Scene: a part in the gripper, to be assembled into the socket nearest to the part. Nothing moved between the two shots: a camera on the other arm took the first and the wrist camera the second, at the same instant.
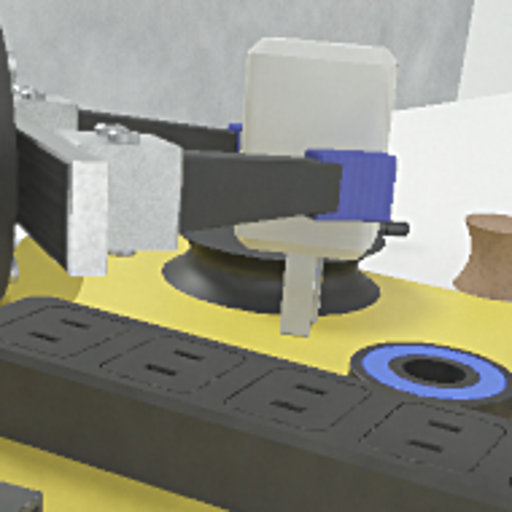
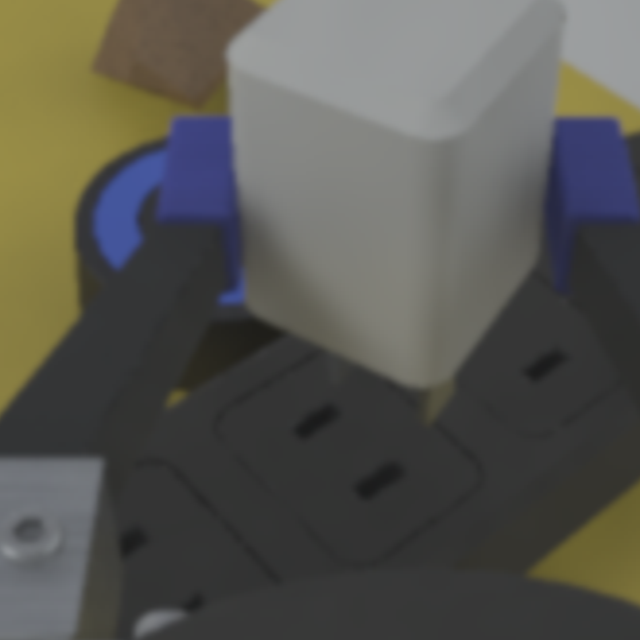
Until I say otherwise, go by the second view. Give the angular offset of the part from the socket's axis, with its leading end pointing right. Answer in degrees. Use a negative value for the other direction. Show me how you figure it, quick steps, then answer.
Leading end at (390, 388)
50 mm back along its center line: (399, 65)
If it were straight, that would be at (440, 71)
The difference has a component of 41.8 px left
At about 9.83 px/mm, that's 41.8 / 9.83 = 4.3 mm
Its top leans asin(4.3 / 50) = 5° that way, so its leading end points right
Answer: 5

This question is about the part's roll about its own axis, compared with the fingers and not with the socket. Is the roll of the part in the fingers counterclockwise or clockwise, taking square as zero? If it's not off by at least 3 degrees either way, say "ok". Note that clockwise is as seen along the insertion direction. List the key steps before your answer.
Across its leading end, its midline runs from (342, 366) to (440, 411)
Square in the fingers, that would run from (333, 388) to (447, 388)
So it's rolled about 32° clockwise
Answer: clockwise

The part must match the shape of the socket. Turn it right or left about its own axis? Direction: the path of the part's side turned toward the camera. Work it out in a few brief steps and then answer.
Across its leading end, its midline runs from (342, 366) to (440, 411)
Matched to the socket, that would run from (352, 356) to (430, 421)
So it's rolled about 17° right
Answer: left

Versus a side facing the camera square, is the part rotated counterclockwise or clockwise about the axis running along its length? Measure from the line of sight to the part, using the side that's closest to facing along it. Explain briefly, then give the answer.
Across its leading end, its midline runs from (342, 366) to (440, 411)
Square to the camera, that would run from (333, 387) to (447, 390)
So it's rolled about 29° clockwise
Answer: clockwise

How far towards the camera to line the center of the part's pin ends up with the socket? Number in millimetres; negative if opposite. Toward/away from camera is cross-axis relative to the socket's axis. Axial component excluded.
-3.6

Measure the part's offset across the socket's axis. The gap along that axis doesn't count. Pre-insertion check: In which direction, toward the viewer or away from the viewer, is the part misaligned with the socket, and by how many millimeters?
Toward the viewer, 3.6 mm
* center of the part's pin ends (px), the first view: (298, 328)
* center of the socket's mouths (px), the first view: (299, 397)
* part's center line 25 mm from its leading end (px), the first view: (310, 210)
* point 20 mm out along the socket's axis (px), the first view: (310, 312)
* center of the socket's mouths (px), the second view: (348, 448)
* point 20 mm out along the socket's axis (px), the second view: (361, 351)
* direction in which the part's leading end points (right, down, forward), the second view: [0.00, 0.75, 0.66]
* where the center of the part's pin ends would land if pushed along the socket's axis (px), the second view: (376, 475)
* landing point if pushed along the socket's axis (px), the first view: (289, 405)

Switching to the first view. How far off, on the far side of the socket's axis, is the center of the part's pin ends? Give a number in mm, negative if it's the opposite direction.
-5.3

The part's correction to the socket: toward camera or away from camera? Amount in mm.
Away from camera, 5.3 mm.

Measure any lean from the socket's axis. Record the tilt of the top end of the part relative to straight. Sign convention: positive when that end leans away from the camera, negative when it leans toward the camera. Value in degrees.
5°

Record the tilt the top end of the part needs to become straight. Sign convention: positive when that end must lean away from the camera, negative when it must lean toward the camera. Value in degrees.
-5°
